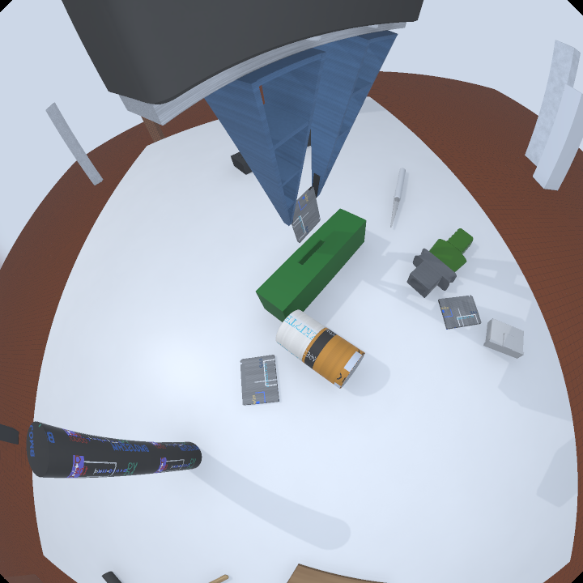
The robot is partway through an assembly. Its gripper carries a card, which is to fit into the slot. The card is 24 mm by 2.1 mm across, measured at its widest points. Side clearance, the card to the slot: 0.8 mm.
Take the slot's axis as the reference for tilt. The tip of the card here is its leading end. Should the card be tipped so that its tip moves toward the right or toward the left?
Its tip should move toward the left.
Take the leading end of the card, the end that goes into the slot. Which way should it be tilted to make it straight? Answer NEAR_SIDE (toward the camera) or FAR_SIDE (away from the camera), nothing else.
NEAR_SIDE
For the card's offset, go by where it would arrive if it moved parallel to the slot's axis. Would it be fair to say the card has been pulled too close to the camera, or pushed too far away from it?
pushed
